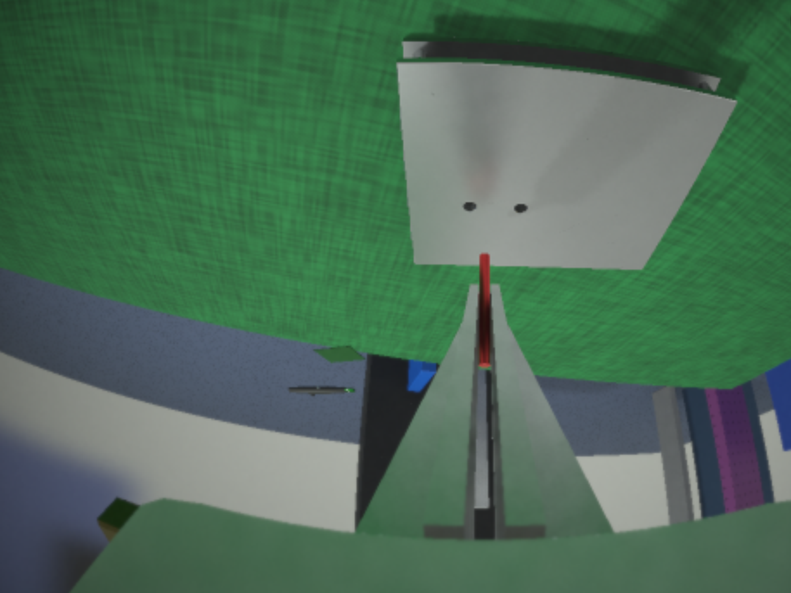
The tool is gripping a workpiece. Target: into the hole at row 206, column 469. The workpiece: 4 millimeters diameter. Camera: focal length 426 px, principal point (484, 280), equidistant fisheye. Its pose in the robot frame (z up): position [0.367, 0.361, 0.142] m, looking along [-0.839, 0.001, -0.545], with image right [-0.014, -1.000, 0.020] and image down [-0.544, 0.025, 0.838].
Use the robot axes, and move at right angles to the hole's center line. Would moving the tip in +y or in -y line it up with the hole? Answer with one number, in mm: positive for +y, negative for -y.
5.3

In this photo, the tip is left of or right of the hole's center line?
Right

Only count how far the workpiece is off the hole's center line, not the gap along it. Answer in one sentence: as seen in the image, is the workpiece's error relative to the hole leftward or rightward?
Its error is rightward.

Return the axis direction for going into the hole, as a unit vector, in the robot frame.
[0.00, 0.00, -1.00]

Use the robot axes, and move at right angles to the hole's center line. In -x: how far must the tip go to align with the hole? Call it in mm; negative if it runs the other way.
-10.6

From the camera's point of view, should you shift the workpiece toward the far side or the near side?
The near side

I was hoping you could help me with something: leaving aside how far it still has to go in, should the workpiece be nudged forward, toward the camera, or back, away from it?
forward

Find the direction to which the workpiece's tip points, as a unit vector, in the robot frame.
[0.04, -0.02, -1.00]

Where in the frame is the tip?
(484, 255)

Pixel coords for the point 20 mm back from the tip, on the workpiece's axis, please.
(484, 302)

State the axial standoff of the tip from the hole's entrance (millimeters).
16.0 mm

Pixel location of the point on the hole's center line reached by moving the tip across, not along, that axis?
(469, 238)

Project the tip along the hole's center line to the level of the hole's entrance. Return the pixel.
(483, 224)

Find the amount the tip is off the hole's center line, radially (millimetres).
11.9 mm
